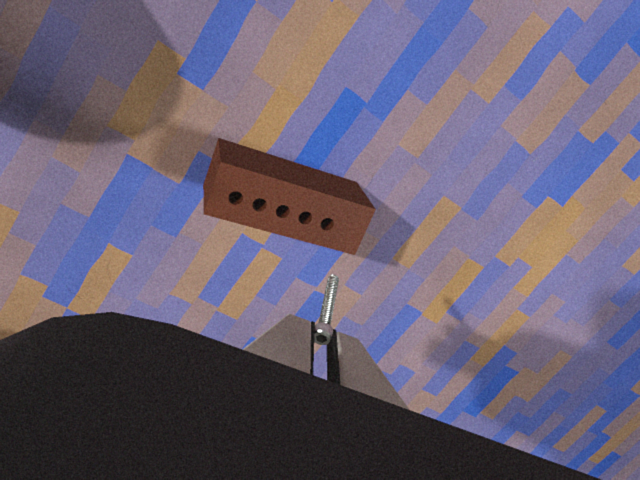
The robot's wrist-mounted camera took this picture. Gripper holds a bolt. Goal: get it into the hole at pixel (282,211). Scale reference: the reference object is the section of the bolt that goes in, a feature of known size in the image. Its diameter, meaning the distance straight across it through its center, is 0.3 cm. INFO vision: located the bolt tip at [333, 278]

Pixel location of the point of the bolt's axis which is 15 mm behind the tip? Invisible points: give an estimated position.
[325, 316]
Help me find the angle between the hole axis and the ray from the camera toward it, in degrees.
25 degrees
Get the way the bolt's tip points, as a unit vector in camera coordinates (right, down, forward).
[0.14, -0.54, 0.83]
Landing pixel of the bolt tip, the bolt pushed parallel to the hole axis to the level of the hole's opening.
[307, 215]
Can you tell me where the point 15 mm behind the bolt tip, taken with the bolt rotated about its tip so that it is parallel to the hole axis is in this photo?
[346, 311]
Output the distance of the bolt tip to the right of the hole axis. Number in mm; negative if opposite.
7.0
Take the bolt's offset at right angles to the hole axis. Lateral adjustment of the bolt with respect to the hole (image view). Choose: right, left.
Left
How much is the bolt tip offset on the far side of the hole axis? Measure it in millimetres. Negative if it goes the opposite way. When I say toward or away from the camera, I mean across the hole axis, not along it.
4.5
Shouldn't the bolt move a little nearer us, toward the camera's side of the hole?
Yes
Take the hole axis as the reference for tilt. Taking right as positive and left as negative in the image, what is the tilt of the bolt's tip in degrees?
20°
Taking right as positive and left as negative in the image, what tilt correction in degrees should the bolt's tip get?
-20°
